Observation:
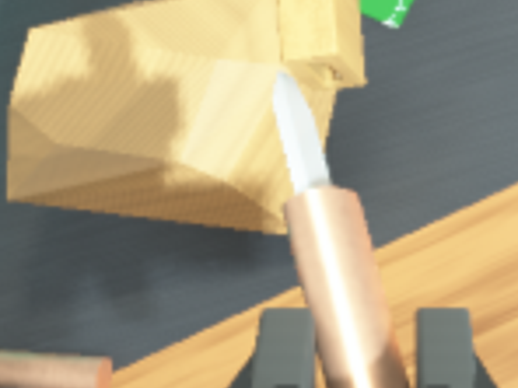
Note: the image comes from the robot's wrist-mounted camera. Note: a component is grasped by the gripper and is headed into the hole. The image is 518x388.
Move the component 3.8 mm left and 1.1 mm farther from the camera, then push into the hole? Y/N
No. That move goes the wrong way. Swing the component's rear end 10° left and 10° farther from the camera, pivoting on its tip. Twist it 12° clockwise, as seen from its rear end. Shift the component 3.8 mm right and 1.1 mm farther from the camera. Then guide it straight in.
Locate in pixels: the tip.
(286, 75)
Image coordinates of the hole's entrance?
(324, 73)
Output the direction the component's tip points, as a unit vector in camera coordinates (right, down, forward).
[-0.26, -0.88, 0.40]
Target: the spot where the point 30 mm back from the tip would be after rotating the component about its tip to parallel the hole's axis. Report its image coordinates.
(306, 384)
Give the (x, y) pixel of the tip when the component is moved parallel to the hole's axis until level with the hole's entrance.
(286, 72)
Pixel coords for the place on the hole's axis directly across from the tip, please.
(324, 76)
